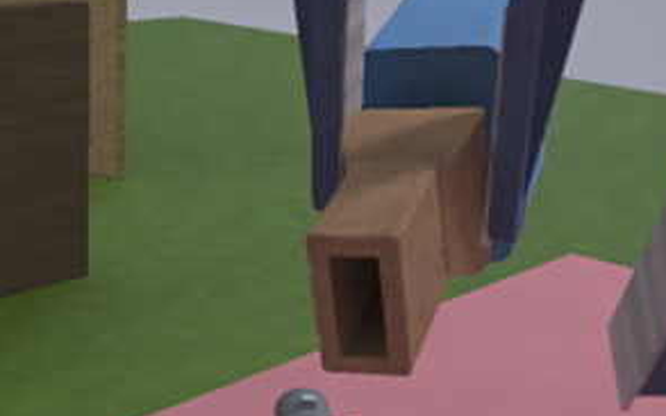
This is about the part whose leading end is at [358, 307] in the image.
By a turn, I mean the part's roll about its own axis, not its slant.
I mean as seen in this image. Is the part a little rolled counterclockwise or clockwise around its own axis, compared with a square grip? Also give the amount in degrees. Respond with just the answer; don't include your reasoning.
8° counterclockwise
